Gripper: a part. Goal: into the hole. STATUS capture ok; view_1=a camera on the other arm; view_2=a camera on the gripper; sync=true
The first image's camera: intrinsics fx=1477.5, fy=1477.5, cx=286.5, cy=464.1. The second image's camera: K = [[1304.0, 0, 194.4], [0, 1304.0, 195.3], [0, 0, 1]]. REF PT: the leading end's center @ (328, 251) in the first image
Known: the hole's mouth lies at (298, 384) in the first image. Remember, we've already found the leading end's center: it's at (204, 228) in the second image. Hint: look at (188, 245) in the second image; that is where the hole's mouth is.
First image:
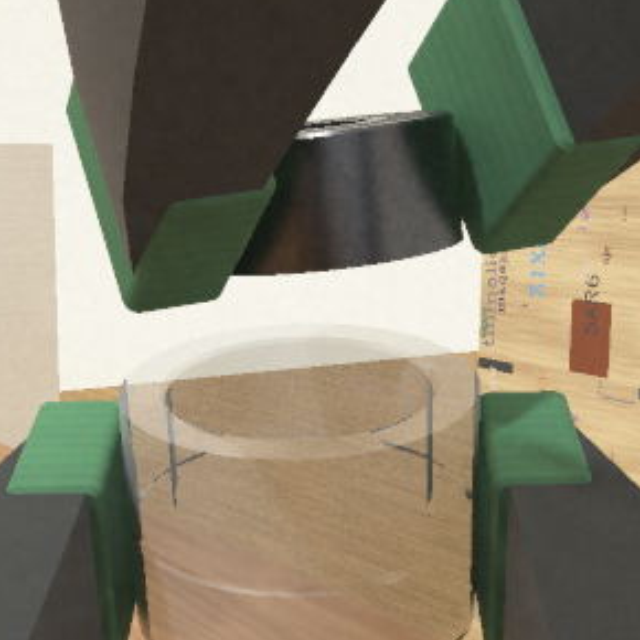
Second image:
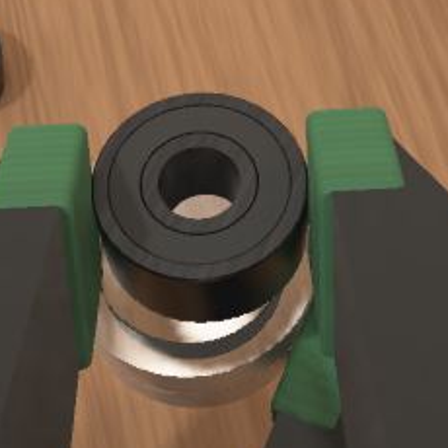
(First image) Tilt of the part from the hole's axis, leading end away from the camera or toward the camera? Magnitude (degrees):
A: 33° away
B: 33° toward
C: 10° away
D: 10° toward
D

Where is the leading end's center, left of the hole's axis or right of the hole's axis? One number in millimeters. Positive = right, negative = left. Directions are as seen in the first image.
3

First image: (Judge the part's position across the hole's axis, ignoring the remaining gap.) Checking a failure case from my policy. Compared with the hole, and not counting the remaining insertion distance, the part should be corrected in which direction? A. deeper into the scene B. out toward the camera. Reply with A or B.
A

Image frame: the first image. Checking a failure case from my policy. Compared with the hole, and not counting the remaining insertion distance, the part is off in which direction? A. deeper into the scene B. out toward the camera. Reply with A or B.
B
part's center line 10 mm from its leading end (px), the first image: (316, 135)
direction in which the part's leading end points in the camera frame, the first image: [0.11, 0.96, 0.26]
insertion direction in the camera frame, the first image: [0.04, 0.91, 0.42]
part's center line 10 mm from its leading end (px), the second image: (199, 185)
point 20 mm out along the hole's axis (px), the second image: (178, 194)
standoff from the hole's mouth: 13 mm
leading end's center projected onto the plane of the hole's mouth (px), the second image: (209, 258)
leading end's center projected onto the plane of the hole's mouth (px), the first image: (331, 386)

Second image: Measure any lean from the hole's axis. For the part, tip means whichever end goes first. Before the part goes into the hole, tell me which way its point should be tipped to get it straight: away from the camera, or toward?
Away

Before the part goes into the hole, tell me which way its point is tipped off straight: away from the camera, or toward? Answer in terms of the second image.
Toward
